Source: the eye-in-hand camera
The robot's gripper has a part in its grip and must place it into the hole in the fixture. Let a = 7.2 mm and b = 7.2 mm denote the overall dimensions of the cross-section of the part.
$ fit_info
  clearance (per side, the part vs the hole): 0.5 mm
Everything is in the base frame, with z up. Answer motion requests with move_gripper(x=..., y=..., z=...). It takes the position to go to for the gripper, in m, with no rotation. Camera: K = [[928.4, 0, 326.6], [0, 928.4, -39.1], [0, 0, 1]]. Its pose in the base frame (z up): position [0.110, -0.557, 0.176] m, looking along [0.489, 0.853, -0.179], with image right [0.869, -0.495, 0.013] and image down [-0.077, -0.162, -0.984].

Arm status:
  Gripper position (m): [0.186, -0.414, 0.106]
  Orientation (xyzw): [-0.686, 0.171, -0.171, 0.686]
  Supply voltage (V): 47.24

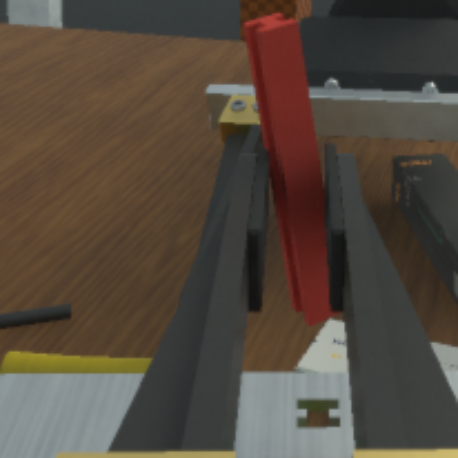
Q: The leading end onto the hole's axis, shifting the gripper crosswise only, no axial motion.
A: move_gripper(x=0.185, y=-0.417, z=0.106)

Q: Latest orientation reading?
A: [-0.686, 0.171, -0.171, 0.686]
